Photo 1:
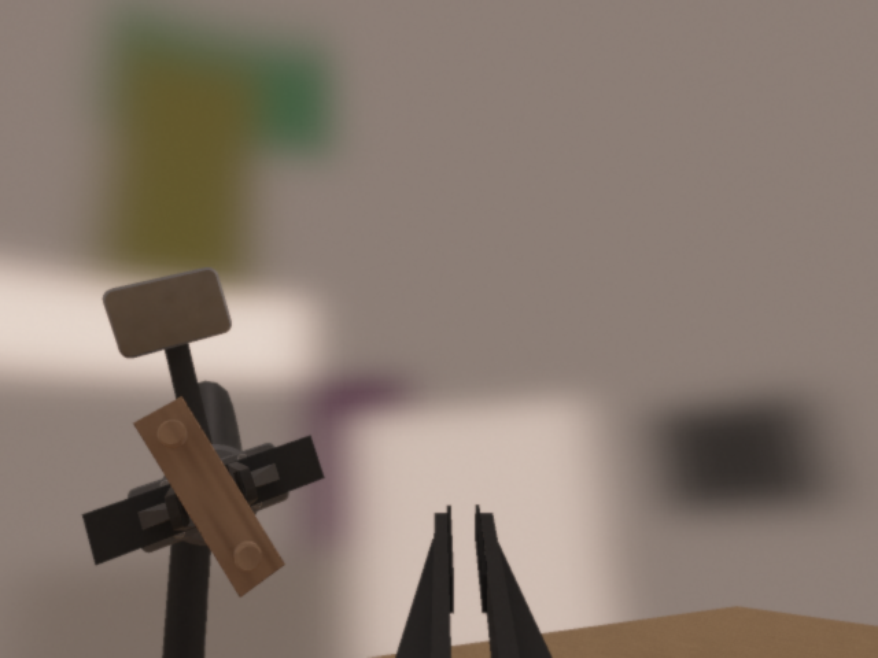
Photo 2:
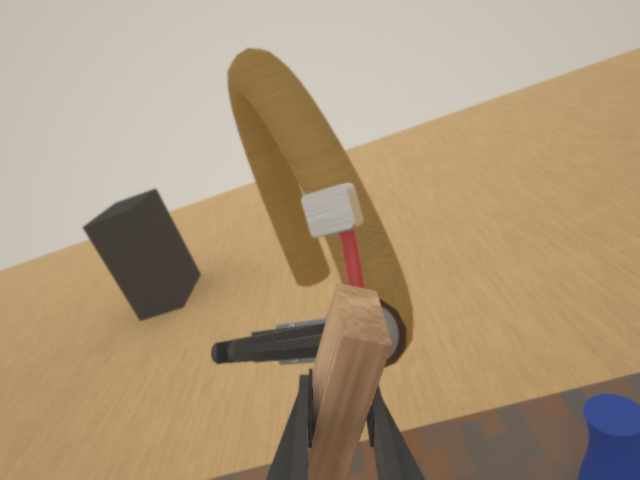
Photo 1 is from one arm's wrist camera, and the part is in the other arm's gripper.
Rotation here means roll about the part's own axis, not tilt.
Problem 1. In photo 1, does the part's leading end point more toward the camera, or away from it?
toward
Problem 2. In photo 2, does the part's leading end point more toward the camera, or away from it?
away
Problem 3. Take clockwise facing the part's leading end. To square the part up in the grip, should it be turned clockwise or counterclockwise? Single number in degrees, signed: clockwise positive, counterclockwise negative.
14
